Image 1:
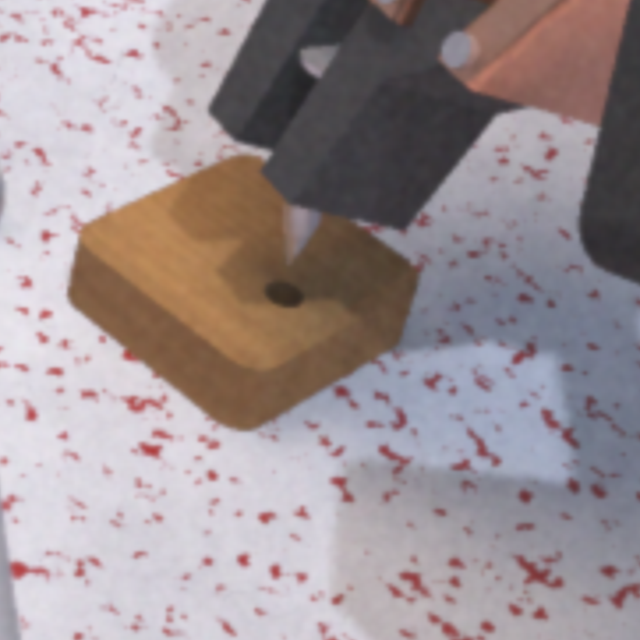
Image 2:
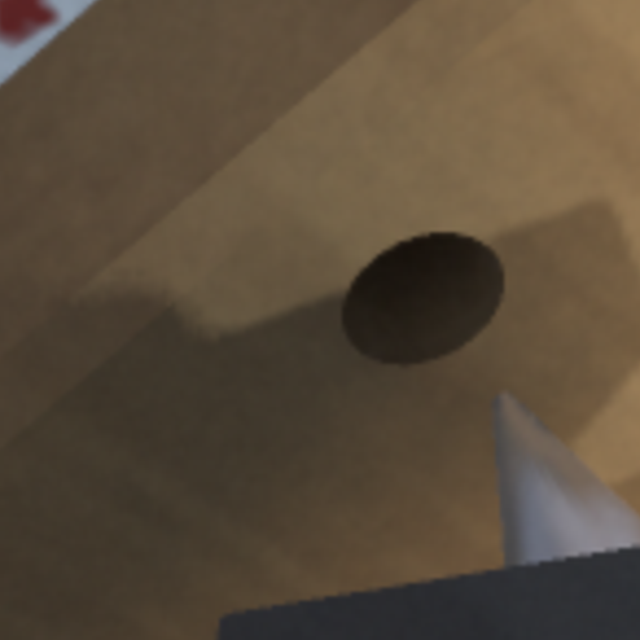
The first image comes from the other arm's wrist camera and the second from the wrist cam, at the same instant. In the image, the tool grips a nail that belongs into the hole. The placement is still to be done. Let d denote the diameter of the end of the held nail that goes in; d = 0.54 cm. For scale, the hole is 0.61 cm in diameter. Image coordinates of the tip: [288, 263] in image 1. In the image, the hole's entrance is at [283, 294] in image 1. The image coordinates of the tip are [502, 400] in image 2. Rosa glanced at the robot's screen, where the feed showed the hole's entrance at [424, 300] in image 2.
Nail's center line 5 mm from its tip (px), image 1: [296, 235]
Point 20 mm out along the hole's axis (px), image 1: [314, 185]
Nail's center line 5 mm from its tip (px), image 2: [552, 505]
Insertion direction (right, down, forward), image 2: [-0.37, -0.72, 0.58]
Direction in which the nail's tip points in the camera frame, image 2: [-0.37, -0.75, 0.55]
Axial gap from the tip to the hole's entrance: 6.2 mm
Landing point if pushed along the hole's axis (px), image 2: [444, 284]
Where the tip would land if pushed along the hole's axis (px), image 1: [279, 296]
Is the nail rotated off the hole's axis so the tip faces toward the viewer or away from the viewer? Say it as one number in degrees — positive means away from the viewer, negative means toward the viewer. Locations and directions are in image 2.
-2
